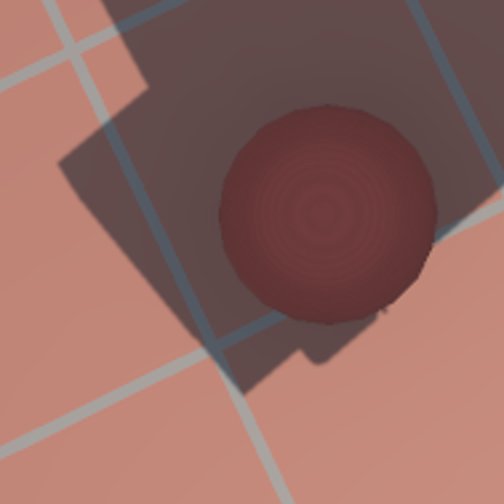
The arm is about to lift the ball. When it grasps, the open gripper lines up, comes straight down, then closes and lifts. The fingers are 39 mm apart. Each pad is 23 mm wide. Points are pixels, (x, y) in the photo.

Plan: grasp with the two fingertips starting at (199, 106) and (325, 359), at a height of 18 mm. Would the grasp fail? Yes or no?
No
